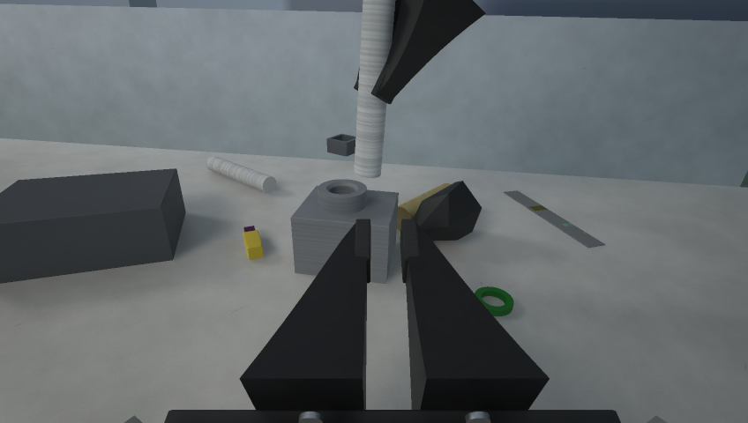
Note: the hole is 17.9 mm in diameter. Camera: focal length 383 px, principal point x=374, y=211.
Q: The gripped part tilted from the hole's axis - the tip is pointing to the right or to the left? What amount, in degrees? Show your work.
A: Tip at x=367, y=173
50 mm back along its center line: x=372, y=93
If it were straight, that would be at x=368, y=93
The difference has a component of 4.0 px to the right
At about 1.7 px/mm, that's 4.0 / 1.7 = 2.4 mm
Its tail end leans asin(2.4 / 50) = 3° that way, so its tip points to the left
Answer: Left, 3°
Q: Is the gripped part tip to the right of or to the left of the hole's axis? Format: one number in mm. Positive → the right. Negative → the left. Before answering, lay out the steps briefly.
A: Tip at x=367, y=173, hole at x=342, y=187
Gap along the axis ≈ 14.1 mm
Pushed straight in, it lands at x=367, y=193
Its miss has a component of 24.7 px to the right
Scale that way ≈ 1.49 px/mm
Offset = 24.7 / 1.49 = 16.6 mm
Answer: 16.6
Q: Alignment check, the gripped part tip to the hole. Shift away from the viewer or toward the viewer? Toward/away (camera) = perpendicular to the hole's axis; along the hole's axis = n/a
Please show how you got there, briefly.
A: Tip at x=367, y=173, hole at x=342, y=187
Gap along the axis ≈ 14.1 mm
Pushed straight in, it lands at x=367, y=193
Its miss has a component of 5.8 px toward the viewer
Scale that way ≈ 0.57 px/mm
Offset = 5.8 / 0.57 = 10.2 mm
Answer: Away
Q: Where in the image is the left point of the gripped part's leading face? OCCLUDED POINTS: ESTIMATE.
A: x=353, y=173
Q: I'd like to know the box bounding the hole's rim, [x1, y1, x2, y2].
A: [329, 183, 355, 193]
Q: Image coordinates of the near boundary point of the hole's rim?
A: x=341, y=193
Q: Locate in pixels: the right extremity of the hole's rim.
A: x=355, y=187
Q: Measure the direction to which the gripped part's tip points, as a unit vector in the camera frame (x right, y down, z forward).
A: [-0.07, 0.90, 0.42]
